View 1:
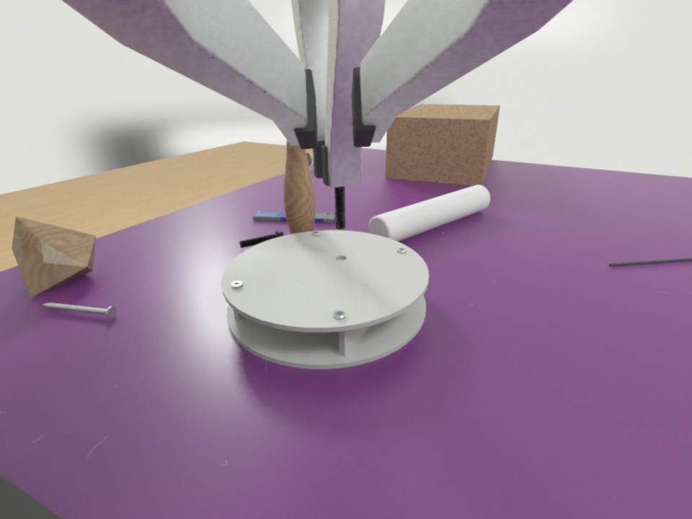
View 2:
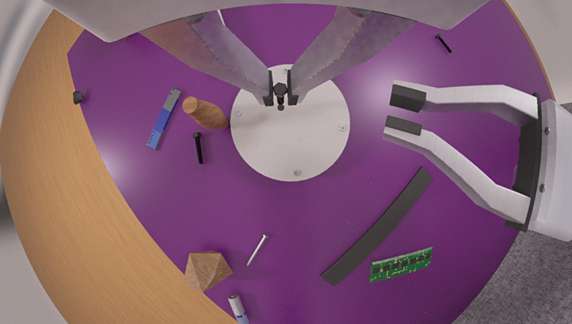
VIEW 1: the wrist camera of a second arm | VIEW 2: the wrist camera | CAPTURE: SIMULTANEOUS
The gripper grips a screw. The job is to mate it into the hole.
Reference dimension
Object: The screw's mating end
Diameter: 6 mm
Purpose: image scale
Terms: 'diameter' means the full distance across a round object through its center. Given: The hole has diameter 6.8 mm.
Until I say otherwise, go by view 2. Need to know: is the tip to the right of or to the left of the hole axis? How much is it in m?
0.0000 m
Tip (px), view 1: [340, 228]
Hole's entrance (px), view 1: [340, 258]
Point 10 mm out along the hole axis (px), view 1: [340, 242]
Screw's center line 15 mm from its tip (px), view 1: [339, 202]
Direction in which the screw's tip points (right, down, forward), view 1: [0.01, 0.90, 0.44]
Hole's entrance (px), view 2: [280, 107]
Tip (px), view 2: [280, 101]
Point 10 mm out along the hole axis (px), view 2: [280, 104]
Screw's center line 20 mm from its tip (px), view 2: [280, 94]
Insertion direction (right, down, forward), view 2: [-0.01, -0.02, 1.00]
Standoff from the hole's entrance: 0.0191 m
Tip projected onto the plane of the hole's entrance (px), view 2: [280, 107]
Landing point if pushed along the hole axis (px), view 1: [341, 258]
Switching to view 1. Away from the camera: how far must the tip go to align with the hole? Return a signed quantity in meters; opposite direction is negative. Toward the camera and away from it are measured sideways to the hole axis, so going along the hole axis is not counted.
-0.0001
